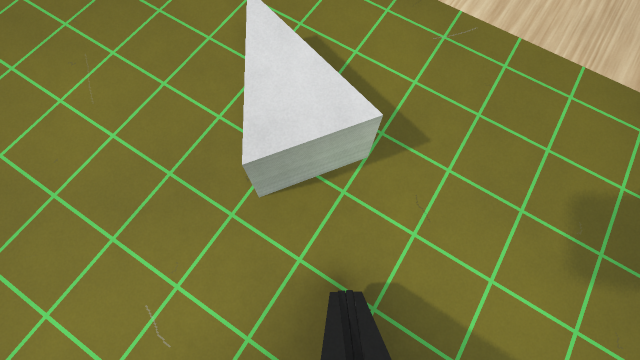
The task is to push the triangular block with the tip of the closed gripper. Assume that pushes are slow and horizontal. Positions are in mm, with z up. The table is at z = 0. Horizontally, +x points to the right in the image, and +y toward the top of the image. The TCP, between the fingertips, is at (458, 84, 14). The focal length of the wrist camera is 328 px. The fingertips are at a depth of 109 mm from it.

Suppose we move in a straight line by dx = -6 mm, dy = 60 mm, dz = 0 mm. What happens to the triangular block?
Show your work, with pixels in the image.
The push goes from (344, 301) to (325, 140).
In the image, it goes mostly up.
The center of mass is at (292, 108).
The push's line passes right of the center of mass.
Pushing up, right of the center of mass, turns it counterclockwise.
Answer: It slides, and turns counterclockwise by about 5° (seen from above).
